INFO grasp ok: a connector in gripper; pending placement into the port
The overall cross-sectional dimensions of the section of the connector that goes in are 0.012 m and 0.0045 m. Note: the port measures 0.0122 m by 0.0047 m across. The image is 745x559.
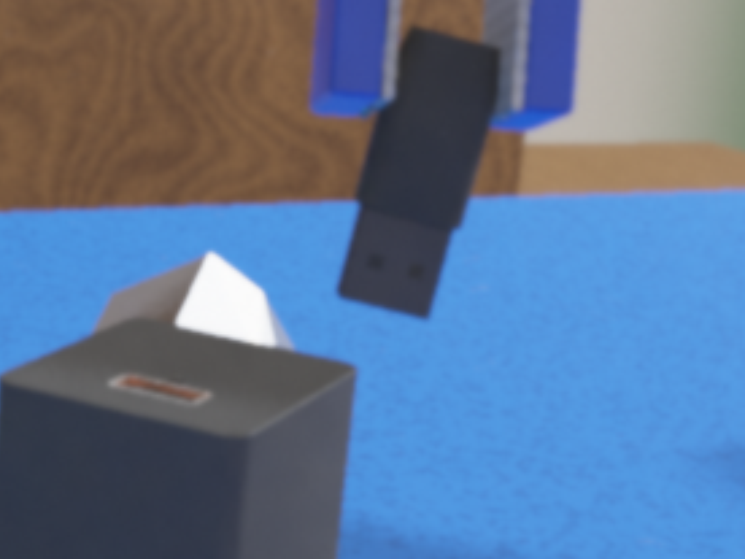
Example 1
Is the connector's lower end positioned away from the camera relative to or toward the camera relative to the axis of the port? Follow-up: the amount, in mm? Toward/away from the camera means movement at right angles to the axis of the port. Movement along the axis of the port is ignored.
Toward, 15 mm

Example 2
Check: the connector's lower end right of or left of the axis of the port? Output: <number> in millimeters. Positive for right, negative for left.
28

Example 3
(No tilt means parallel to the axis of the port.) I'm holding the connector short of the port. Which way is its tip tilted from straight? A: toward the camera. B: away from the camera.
A

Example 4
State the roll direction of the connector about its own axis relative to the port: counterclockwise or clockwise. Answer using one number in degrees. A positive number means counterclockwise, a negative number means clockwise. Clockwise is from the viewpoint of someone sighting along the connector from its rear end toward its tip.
28

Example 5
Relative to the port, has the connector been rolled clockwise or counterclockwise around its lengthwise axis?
Counterclockwise

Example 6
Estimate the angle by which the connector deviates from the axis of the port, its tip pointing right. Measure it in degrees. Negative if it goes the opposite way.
-9

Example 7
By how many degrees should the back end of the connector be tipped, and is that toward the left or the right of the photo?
9°, toward the left.

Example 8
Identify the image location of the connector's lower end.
(381, 307)

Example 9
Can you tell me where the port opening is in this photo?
(160, 389)

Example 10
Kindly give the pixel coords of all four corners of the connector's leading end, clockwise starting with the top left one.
(334, 293), (423, 315), (429, 321), (338, 298)

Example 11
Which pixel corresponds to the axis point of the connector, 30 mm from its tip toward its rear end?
(444, 78)

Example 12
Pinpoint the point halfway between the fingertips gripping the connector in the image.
(436, 114)

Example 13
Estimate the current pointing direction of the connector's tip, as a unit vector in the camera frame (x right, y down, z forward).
[-0.26, 0.96, 0.12]

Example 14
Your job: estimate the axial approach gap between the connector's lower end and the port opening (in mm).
19 mm

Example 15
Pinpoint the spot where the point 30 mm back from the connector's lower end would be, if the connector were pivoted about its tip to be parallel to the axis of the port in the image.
(407, 73)

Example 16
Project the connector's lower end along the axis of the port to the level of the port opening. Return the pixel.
(366, 445)
